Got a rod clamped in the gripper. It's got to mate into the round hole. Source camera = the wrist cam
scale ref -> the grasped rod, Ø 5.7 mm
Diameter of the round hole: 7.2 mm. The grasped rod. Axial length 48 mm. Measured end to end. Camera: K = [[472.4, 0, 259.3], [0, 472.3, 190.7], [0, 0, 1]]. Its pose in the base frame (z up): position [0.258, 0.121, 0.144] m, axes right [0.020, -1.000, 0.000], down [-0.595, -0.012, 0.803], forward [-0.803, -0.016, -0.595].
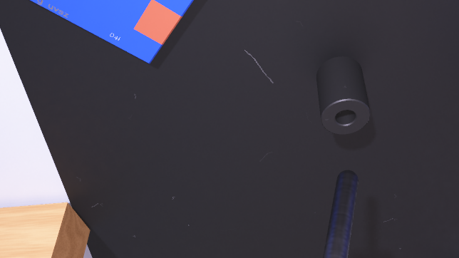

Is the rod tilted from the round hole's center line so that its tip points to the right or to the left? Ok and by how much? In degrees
Right, 13°
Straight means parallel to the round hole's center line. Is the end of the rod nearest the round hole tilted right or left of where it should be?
right
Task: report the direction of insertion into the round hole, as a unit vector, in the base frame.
[0.00, 0.00, -1.00]
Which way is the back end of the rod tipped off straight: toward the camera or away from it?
The back end is tipped toward the camera.
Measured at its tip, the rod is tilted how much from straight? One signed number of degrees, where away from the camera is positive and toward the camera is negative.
+3°
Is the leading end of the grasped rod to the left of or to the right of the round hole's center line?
Left
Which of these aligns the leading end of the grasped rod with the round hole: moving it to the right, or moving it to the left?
Right
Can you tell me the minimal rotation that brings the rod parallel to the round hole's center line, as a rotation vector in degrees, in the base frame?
[13, 0, 0]
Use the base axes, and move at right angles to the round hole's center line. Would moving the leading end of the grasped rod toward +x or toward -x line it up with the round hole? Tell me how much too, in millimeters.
-x, 20.6 mm
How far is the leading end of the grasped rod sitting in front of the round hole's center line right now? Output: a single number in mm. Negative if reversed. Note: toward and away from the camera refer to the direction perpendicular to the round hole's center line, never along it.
21.7
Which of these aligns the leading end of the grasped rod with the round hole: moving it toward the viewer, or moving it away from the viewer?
Away
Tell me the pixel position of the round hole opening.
(345, 118)
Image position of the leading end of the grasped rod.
(348, 172)
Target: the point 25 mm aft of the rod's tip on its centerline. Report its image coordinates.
(336, 252)
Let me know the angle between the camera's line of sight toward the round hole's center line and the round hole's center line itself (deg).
46°
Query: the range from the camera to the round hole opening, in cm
17.3 cm
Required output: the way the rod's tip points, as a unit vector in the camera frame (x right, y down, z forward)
[0.23, -0.78, 0.58]
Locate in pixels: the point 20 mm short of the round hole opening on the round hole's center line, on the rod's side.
(352, 161)
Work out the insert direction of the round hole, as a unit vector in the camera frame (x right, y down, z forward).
[0.00, -0.80, 0.60]
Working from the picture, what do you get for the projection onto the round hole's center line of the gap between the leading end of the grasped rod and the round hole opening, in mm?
41.5 mm
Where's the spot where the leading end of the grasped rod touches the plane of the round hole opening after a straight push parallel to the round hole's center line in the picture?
(334, 71)
